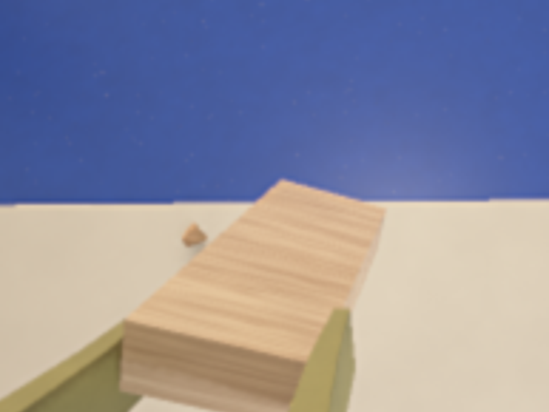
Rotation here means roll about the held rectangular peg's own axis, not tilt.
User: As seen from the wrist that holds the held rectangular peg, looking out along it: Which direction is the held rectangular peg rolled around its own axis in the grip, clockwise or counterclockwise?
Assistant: Clockwise
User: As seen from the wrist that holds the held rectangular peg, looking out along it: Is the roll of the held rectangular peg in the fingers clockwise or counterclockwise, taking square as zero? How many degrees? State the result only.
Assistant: Clockwise, 16°
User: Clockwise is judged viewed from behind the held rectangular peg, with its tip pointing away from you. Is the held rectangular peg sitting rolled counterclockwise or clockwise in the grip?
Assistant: Clockwise
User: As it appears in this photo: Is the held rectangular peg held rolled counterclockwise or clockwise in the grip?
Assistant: Clockwise
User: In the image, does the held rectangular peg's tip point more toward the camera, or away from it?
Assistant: Away
